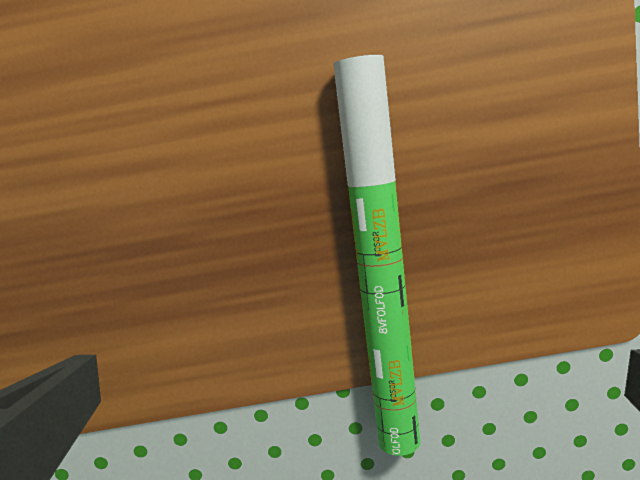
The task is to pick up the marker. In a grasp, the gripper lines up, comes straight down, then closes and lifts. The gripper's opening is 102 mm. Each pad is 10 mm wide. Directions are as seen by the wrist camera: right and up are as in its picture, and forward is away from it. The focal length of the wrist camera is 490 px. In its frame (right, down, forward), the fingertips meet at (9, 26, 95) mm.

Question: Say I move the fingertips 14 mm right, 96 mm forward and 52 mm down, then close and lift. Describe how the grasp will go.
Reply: It's held firmly, and lifts cleanly.

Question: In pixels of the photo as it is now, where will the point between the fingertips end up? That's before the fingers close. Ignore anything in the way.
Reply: (377, 440)

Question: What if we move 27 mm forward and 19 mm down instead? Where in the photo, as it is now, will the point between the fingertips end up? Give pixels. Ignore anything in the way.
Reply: (355, 423)

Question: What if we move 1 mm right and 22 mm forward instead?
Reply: (362, 349)
